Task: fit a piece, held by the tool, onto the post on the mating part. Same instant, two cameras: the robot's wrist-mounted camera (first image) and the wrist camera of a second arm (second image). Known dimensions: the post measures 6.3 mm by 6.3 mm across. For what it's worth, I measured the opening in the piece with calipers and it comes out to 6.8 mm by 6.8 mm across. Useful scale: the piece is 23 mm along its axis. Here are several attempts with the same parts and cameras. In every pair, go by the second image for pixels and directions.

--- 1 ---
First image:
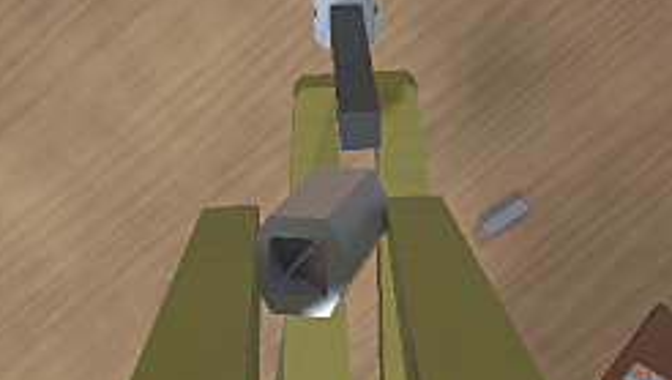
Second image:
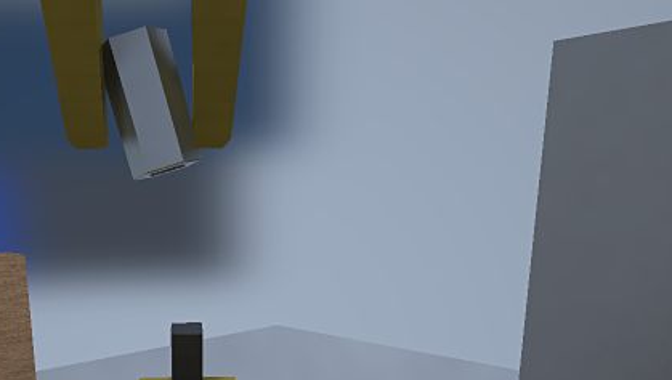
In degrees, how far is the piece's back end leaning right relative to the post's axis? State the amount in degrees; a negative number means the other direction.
-16
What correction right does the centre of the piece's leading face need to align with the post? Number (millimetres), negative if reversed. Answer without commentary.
+3.2
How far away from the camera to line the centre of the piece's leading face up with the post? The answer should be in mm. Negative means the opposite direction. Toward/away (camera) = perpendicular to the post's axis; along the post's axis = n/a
-2.9
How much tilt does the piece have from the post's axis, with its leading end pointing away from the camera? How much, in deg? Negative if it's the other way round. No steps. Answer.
-13
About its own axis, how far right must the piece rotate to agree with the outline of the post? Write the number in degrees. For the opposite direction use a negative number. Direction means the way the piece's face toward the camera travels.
0
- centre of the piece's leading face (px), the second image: [167, 170]

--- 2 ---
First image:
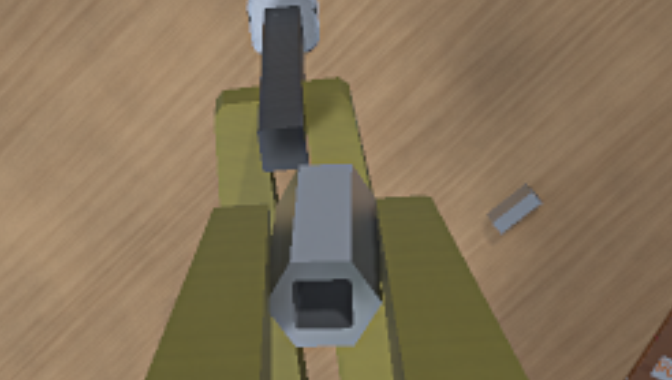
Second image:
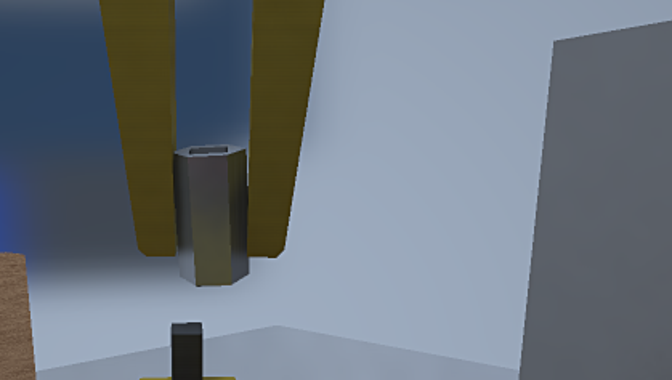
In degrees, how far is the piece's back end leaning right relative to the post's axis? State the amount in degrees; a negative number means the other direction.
-3
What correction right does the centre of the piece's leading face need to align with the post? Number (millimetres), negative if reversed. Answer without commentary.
-5.5
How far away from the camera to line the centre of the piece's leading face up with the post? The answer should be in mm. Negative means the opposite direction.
+2.7
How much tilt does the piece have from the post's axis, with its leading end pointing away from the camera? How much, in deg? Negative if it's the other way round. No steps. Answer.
+1
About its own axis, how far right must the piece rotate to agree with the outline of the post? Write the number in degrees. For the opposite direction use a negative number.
+4
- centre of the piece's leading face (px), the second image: [214, 276]

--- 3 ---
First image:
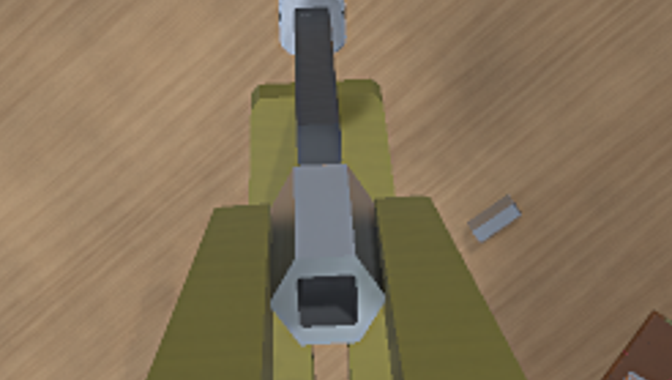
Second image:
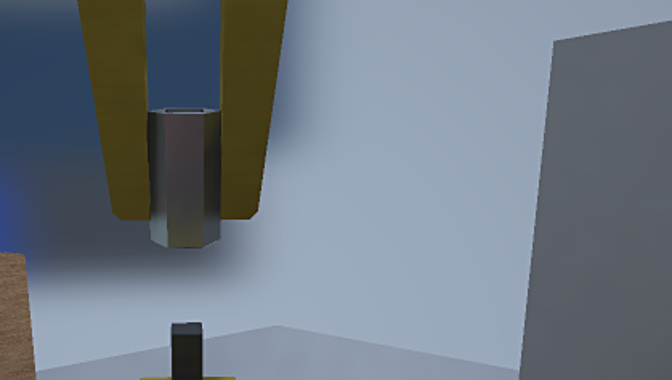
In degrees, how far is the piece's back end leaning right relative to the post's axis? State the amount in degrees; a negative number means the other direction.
0
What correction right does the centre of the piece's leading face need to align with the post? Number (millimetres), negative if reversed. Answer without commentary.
0.0
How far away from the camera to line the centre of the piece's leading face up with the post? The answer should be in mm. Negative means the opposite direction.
0.0
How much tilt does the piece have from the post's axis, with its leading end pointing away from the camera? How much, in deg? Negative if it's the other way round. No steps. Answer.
0
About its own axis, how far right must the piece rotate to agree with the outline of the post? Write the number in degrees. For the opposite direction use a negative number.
0
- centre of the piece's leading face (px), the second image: [185, 240]
